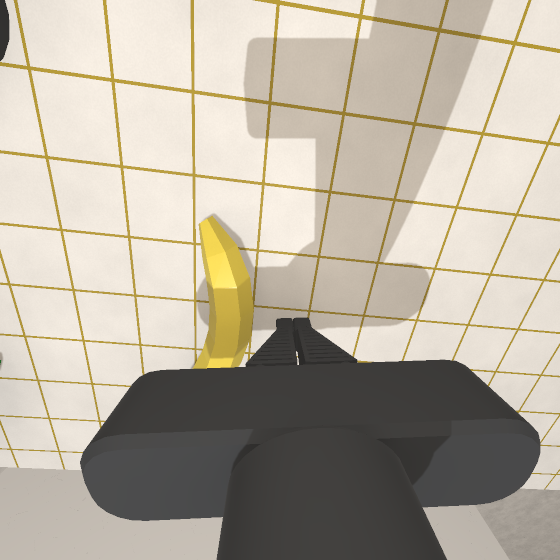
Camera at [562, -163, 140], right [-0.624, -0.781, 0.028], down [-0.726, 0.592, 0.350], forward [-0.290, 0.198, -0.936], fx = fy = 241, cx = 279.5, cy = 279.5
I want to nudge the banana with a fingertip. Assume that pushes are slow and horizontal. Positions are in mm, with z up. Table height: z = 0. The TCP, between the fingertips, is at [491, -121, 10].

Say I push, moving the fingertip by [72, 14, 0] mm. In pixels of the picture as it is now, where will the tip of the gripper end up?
[192, 254]

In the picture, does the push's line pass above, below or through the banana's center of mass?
Above it

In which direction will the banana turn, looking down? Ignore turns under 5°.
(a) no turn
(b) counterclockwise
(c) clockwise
b
